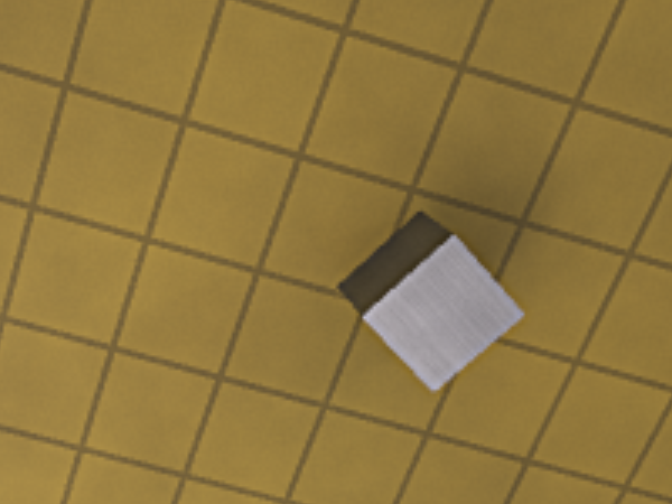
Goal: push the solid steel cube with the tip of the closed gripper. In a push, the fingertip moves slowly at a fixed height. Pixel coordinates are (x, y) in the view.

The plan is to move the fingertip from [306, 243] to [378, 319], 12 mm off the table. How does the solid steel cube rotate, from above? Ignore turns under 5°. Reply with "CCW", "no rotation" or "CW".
CCW
